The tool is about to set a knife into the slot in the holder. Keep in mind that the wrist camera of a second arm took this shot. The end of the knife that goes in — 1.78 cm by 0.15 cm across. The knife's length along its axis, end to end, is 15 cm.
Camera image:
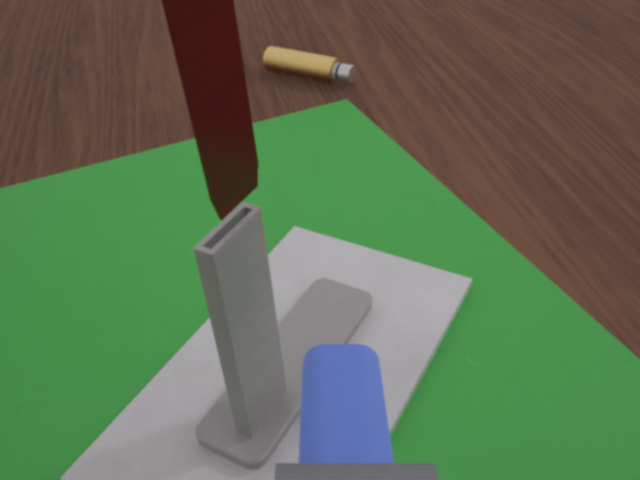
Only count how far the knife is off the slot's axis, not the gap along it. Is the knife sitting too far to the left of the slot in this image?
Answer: No

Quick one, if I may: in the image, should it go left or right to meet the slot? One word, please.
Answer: left

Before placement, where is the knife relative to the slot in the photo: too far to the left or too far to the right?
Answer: It's too far to the right.

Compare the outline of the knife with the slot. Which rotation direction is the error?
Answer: Clockwise

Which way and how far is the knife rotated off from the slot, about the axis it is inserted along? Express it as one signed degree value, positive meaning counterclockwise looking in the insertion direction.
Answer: -6°

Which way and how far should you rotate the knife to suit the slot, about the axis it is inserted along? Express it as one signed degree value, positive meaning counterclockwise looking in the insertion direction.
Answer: +6°

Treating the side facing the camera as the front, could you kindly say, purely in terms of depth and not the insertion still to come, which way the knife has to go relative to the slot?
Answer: Toward the front

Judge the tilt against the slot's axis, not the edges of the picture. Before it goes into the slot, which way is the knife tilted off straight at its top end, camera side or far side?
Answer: Camera side
